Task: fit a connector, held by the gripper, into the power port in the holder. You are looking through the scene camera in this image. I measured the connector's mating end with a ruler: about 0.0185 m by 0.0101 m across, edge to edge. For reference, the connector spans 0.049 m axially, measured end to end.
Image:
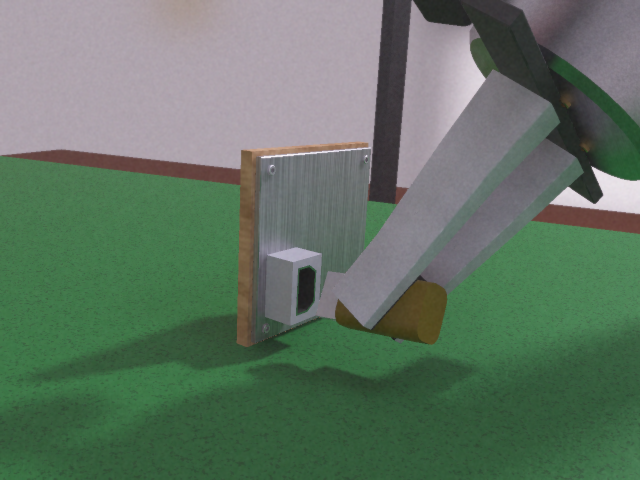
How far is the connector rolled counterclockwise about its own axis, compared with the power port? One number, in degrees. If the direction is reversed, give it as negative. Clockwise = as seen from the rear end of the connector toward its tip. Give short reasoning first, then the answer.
Across its tip, its midline runs from (322, 318) to (334, 274)
Matched to the power port, that would run from (330, 318) to (327, 274)
So it's rolled about 28° clockwise
So: -28
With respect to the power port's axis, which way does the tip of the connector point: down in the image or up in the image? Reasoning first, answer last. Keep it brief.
Tip at (328, 296)
30 mm back along its center line: (389, 306)
If it were straight, that would be at (392, 315)
The difference has a component of 7.7 px up in the image
At about 2.66 px/mm, that's 7.7 / 2.66 = 2.9 mm
Its rear end leans asin(2.9 / 30) = 6° that way, so its tip points down in the image
So: down
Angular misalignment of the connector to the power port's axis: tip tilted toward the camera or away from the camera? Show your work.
If it were straight, the connector would be seen about 56° from end-on
It's seen about 50° from end-on
Its rear end leans 56 - 50 = 6° toward the camera, so its tip points away from the camera
So: away
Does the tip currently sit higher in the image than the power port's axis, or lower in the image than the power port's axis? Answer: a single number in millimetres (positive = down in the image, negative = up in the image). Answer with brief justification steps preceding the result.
Tip at (328, 296), power port at (306, 289)
Gap along the axis ≈ 11.9 mm
Pushed straight in, it lands at (306, 289)
Its miss has a component of 0.4 px down in the image
Scale that way ≈ 2.4 px/mm
Offset = 0.4 / 2.4 = 0.2 mm
So: 0.2
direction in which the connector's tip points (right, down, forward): [-0.74, -0.07, 0.67]
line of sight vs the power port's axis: 54°
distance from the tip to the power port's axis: 0.2 mm
